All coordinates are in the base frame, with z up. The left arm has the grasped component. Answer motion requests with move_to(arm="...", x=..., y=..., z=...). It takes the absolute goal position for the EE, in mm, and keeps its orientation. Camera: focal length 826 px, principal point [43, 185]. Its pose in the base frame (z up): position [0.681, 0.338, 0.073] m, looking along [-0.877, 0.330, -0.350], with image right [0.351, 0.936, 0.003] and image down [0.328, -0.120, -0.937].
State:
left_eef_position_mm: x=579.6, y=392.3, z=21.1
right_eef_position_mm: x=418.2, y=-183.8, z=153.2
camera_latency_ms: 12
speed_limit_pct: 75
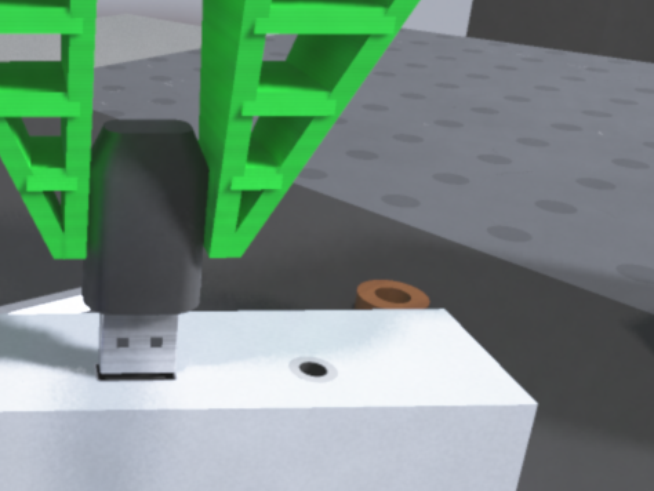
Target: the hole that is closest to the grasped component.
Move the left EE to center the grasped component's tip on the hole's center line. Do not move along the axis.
move_to(arm="left", x=579.5, y=392.2, z=21.1)

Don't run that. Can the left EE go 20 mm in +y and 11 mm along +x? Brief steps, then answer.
Now at x=579.6, y=392.3, z=21.1
Move by x=11.0, y=20.0, z=0.0
x: 579.6 + 11.0 = 590.6
y: 392.3 + 20.0 = 412.3
z: 21.1 + 0.0 = 21.1
=> move_to(arm="left", x=590.6, y=412.3, z=21.1)
